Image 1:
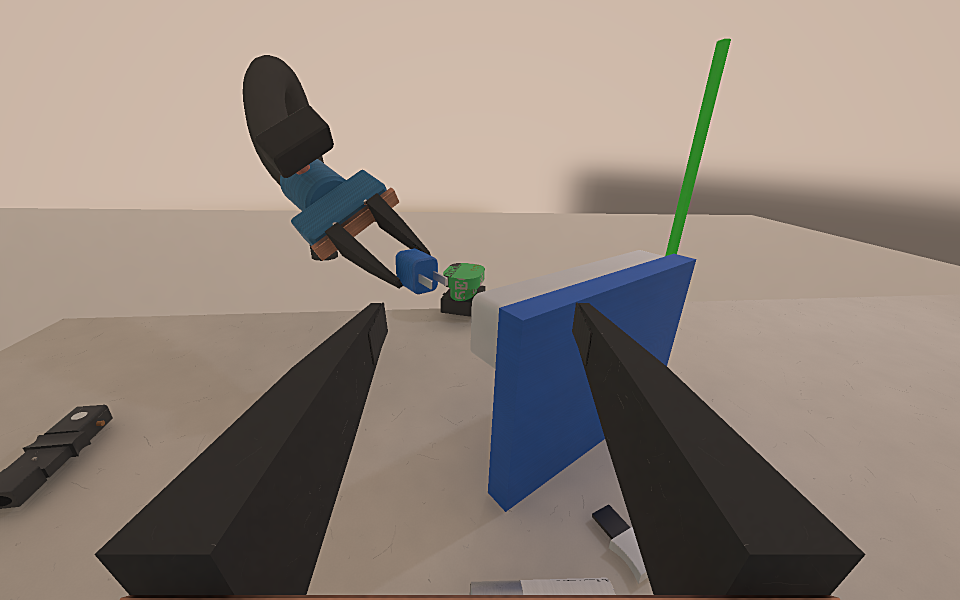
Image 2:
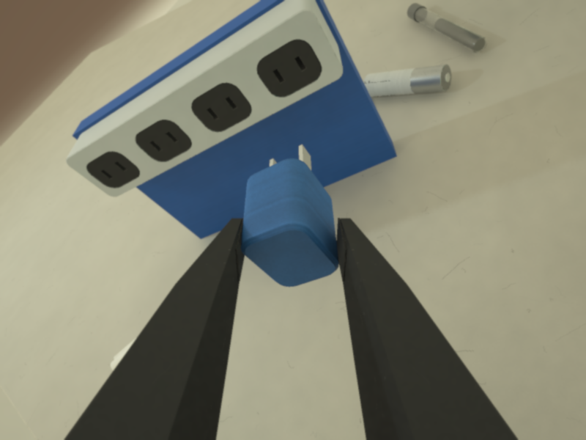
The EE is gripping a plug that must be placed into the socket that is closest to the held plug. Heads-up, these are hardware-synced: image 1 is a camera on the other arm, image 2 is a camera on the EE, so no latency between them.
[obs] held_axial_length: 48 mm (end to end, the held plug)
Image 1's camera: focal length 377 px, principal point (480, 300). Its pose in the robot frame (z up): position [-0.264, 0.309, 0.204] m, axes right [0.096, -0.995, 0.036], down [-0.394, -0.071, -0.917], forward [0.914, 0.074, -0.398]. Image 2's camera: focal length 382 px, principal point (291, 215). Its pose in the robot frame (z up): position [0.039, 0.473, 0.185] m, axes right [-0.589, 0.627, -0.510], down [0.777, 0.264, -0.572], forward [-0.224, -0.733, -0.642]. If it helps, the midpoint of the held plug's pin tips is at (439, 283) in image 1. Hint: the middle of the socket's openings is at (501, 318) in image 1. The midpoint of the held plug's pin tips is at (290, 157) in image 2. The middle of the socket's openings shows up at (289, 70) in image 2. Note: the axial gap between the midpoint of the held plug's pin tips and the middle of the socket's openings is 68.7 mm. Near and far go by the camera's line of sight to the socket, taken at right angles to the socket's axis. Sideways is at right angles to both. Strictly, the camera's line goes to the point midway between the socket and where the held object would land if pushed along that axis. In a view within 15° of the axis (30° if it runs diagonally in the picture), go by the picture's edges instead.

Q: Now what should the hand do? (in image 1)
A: It's lined up and straight, so guide it straight in.
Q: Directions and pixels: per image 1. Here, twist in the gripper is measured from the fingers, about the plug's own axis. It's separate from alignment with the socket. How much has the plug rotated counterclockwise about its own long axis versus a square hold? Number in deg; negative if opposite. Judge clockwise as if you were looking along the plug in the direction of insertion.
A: 30.7
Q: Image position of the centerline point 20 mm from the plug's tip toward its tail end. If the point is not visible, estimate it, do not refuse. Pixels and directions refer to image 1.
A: (425, 275)
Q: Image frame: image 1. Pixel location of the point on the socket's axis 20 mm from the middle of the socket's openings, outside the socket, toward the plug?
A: (480, 307)
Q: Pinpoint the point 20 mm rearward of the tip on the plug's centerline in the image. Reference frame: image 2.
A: (290, 194)
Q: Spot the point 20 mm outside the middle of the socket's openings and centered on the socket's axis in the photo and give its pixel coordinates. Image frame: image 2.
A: (289, 91)
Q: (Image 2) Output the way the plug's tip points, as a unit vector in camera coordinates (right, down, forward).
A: [-0.01, -0.74, 0.67]
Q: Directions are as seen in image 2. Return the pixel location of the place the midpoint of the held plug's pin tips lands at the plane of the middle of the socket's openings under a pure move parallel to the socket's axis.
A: (288, 69)
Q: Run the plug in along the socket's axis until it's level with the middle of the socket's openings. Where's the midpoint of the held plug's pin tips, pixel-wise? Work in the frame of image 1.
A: (501, 318)
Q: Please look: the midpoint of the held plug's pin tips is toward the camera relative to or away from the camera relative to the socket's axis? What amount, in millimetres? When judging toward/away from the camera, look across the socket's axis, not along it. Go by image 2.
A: 0.4 mm toward
